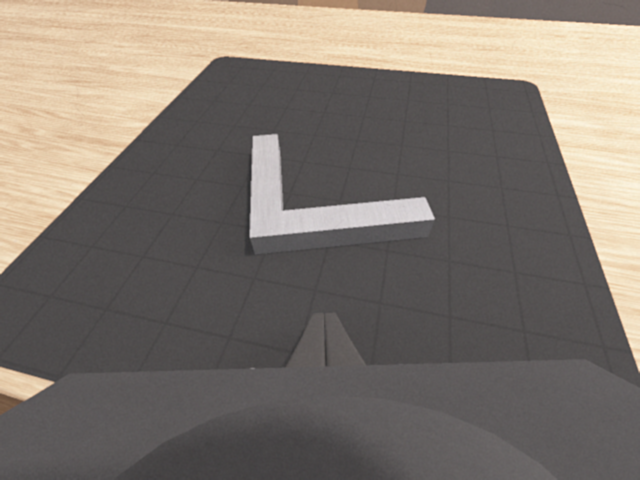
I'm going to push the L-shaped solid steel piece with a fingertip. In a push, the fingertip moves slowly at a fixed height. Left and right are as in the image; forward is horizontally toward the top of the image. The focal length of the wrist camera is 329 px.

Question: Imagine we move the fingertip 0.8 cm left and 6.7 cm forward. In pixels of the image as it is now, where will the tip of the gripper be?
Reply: [309, 218]

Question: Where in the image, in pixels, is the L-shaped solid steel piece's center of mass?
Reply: [306, 203]

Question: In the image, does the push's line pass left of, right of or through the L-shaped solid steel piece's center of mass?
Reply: Through it

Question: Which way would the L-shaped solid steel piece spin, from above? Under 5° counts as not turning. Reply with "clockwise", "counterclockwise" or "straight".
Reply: straight
